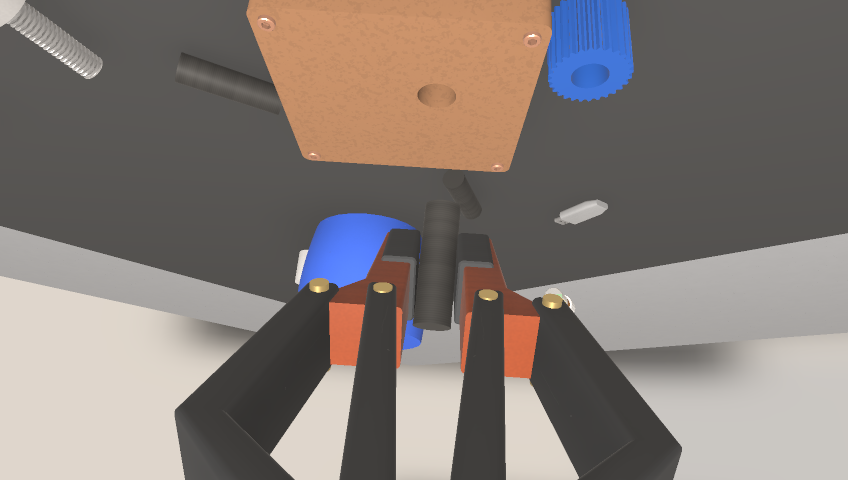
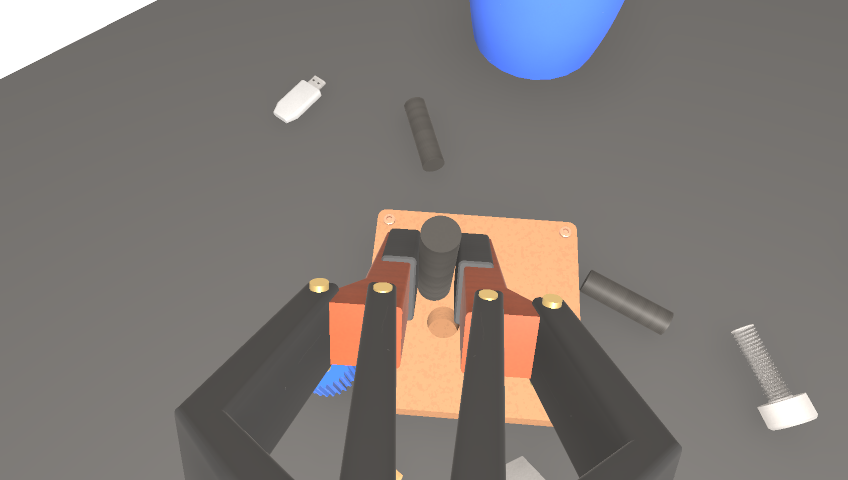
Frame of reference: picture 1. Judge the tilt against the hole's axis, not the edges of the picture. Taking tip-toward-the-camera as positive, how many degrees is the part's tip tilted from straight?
2 degrees

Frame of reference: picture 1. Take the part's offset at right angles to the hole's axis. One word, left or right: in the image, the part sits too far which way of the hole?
right

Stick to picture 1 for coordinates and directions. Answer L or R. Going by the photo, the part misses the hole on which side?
R

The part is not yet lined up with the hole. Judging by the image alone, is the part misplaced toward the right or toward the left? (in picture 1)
Toward the right

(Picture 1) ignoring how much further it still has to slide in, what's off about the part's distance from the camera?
it's too far

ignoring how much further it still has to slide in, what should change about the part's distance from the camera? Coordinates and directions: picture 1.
make it closer

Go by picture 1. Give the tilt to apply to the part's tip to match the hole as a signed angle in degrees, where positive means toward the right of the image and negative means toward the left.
-2°

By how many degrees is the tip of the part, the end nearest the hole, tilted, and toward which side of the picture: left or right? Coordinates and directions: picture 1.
2° to the right
